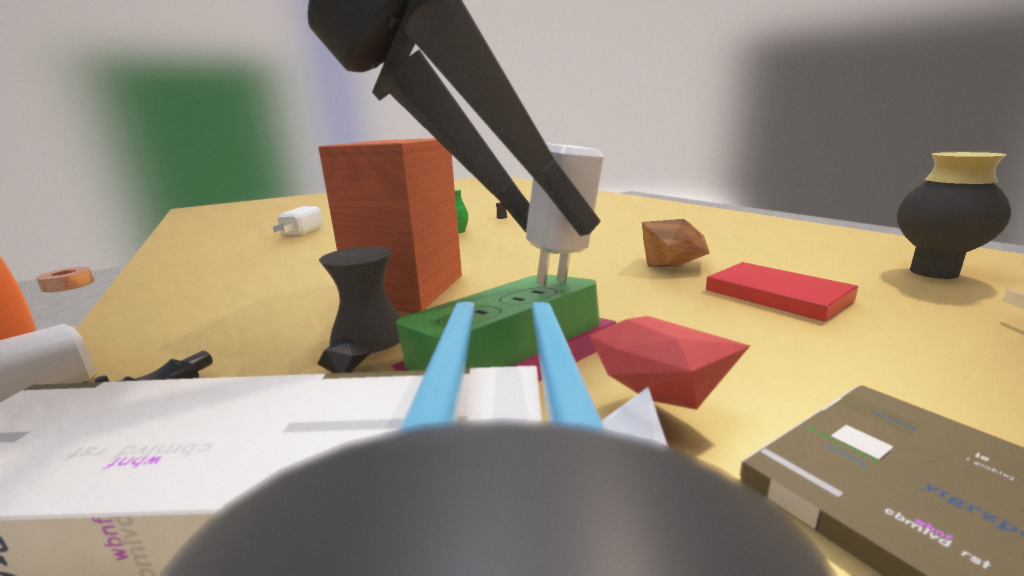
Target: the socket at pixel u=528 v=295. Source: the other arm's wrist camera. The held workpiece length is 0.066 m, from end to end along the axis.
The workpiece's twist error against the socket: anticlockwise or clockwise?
The twist error is clockwise.

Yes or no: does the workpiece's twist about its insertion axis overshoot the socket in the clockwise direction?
Yes

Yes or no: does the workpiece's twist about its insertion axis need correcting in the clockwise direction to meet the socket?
No

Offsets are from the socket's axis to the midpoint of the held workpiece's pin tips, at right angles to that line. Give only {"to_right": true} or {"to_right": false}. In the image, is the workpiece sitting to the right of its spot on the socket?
{"to_right": true}

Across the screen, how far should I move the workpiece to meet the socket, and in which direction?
11.9 mm to the left

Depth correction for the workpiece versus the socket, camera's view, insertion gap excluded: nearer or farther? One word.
nearer

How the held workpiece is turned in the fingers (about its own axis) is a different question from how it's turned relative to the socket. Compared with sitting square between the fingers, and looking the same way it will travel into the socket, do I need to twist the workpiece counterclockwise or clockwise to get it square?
clockwise

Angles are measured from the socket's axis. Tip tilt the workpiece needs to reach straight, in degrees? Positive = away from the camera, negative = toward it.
-5.4°

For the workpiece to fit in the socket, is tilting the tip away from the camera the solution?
No

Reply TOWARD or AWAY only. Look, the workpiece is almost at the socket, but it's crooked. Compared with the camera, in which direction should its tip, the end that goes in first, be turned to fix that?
TOWARD

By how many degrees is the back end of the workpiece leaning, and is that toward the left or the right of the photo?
14.0°, toward the right.
